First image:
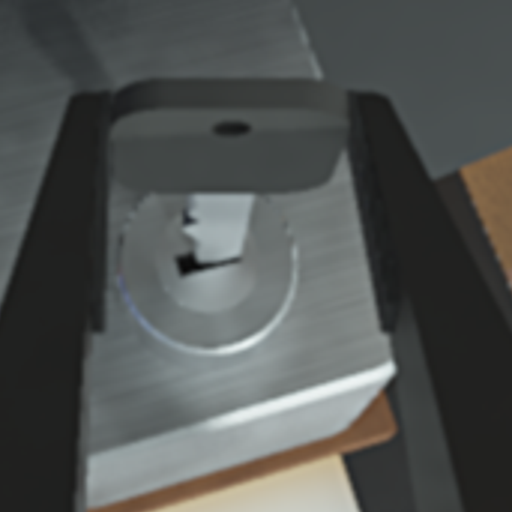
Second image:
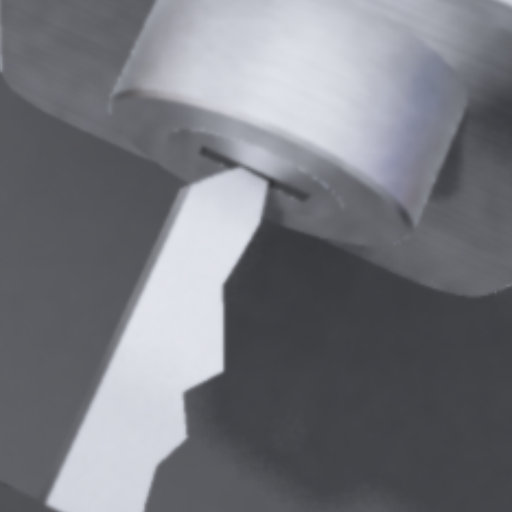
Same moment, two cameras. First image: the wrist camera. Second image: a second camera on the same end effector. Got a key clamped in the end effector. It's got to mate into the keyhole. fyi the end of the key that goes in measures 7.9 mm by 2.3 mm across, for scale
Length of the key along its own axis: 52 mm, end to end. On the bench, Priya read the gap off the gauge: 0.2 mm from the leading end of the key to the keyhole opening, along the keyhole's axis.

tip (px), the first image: [208, 253]
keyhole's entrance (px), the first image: [207, 258]
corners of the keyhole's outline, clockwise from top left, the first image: [173, 256], [234, 239], [241, 261], [179, 278]
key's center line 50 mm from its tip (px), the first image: [232, 100]
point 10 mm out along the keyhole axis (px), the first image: [211, 235]
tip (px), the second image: [248, 176]
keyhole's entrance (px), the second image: [253, 174]
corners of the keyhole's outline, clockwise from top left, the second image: [203, 145], [311, 194], [303, 202], [198, 154]
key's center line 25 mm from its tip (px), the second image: [107, 489]
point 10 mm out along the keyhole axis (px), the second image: [198, 296]
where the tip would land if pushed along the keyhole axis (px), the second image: [248, 174]
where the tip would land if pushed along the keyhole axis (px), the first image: [208, 253]

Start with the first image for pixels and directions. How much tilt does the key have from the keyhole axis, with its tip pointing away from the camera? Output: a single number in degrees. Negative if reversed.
0

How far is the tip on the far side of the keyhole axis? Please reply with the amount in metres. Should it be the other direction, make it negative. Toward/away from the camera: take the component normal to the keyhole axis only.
0.0007

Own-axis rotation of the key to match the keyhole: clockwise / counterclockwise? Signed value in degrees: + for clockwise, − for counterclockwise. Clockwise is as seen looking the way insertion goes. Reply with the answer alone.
-15
